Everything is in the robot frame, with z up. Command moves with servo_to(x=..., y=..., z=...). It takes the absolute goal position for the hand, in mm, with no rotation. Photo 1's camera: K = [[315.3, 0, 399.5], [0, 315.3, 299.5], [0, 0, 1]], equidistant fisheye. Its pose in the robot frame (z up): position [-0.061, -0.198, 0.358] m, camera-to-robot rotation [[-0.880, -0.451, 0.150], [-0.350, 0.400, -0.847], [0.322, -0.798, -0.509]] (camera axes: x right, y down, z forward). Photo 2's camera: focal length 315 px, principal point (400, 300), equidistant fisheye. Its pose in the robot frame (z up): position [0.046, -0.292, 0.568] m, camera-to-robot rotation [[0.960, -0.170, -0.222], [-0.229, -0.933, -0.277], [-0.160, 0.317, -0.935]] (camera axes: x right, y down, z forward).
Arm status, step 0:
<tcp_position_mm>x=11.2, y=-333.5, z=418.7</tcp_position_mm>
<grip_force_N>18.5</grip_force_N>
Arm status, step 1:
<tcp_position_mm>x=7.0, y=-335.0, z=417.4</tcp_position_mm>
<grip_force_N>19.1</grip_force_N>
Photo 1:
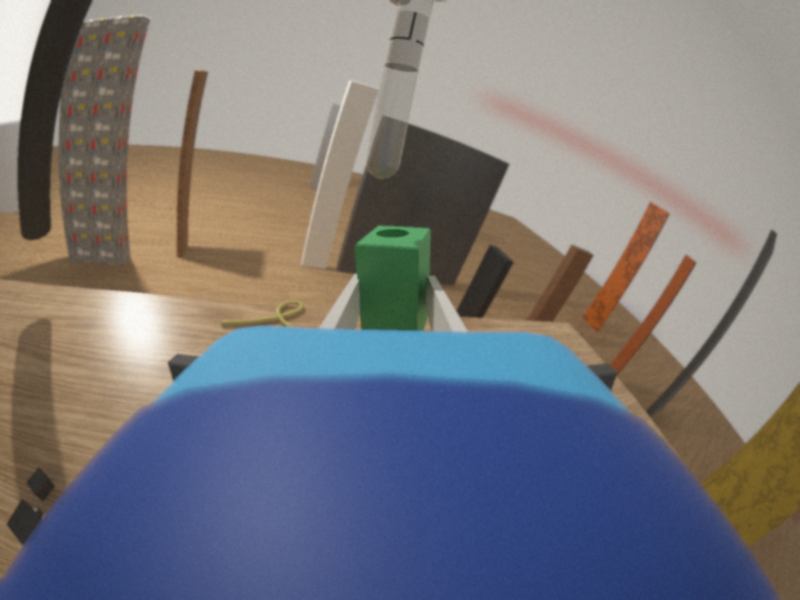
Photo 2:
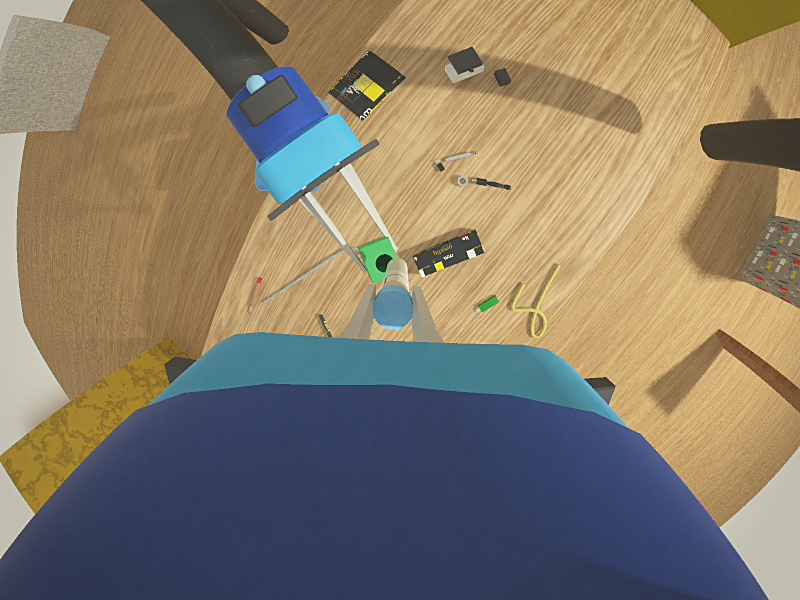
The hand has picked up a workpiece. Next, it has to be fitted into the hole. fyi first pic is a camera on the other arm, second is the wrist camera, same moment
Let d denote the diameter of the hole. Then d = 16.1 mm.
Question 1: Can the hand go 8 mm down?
servo_to(x=7.0, y=-335.0, z=409.4)
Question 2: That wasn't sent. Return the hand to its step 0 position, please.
servo_to(x=11.2, y=-333.5, z=418.7)
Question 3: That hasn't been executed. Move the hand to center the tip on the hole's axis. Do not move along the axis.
servo_to(x=0.8, y=-333.3, z=419.6)
